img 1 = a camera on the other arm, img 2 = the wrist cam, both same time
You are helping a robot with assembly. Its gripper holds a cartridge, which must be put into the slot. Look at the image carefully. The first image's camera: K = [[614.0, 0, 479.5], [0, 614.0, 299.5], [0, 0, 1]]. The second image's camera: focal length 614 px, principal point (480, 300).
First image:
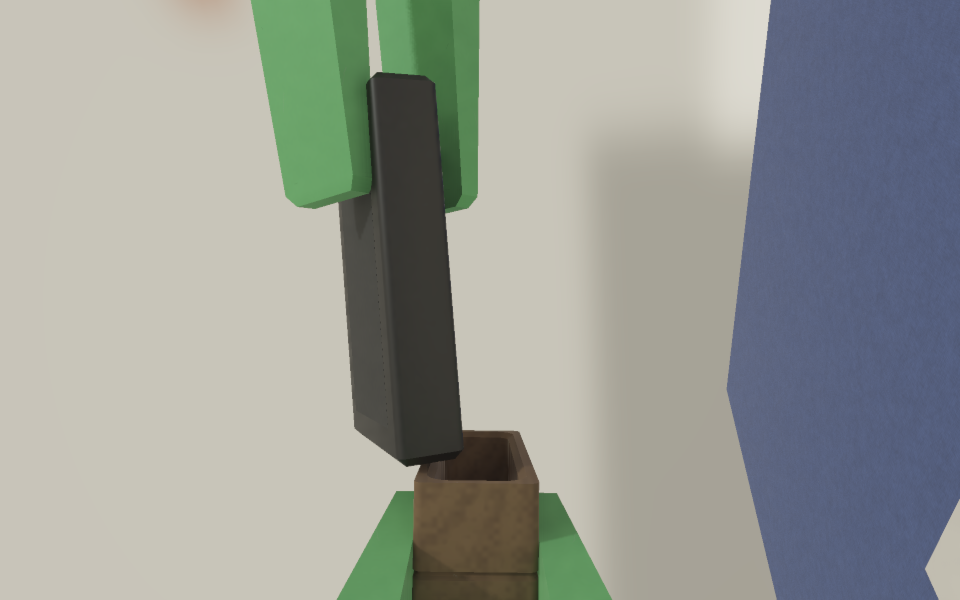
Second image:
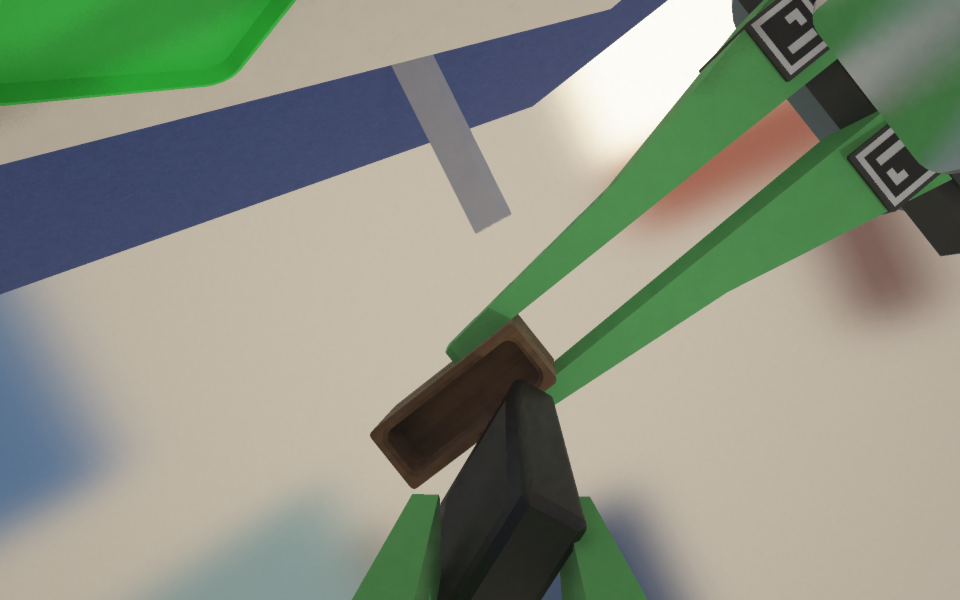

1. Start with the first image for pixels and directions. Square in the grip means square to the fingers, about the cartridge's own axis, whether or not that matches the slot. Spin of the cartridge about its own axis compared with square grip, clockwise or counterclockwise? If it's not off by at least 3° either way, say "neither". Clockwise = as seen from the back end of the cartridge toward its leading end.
clockwise
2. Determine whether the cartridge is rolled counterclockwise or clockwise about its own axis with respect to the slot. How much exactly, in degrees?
counterclockwise, 21°
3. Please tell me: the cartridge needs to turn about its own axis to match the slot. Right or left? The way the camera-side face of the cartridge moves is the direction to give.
left
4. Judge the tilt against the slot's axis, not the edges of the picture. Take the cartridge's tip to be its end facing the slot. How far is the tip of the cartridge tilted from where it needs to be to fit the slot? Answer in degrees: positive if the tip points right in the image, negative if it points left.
+5°
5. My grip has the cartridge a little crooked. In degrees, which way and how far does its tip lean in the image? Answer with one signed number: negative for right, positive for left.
-5°
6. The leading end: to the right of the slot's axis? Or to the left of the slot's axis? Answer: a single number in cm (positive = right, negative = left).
-1.23
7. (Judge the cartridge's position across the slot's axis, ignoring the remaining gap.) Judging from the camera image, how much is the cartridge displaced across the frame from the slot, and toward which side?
12.3 mm toward the left
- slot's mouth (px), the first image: (477, 451)
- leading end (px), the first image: (402, 445)
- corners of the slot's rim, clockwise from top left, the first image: (446, 431), (507, 432), (521, 479), (432, 478)
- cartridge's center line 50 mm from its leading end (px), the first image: (379, 144)
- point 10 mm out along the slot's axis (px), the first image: (477, 390)
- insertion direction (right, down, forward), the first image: [-0.01, 1.00, -0.05]
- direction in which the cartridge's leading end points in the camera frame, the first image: [0.08, 1.00, -0.04]
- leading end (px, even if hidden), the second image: (495, 451)
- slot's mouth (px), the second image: (461, 408)
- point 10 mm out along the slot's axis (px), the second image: (455, 420)
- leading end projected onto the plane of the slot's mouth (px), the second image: (496, 450)
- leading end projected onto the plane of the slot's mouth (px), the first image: (402, 450)
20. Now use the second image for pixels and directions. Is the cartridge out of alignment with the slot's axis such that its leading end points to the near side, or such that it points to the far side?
near side
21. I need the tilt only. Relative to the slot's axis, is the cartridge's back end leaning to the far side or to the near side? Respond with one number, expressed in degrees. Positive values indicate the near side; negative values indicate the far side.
-3
